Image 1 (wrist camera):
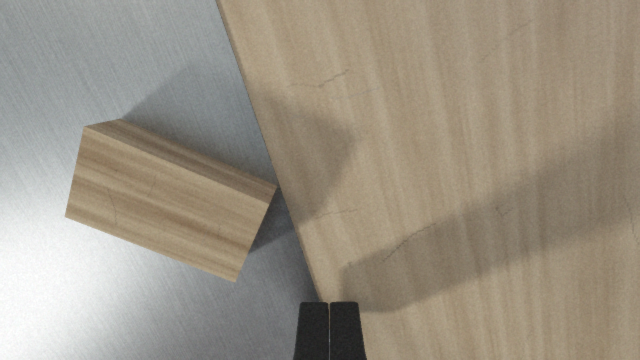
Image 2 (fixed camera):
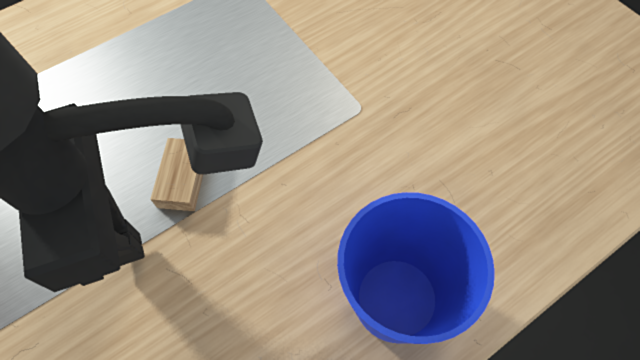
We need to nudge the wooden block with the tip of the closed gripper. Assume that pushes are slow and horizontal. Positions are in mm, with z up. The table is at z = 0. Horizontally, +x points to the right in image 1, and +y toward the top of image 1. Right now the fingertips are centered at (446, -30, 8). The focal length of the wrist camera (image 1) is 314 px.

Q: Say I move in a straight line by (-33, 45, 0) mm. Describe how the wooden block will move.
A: It slides, and turns counterclockwise by about 15° (seen from above).

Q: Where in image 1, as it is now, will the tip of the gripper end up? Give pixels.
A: (226, 209)
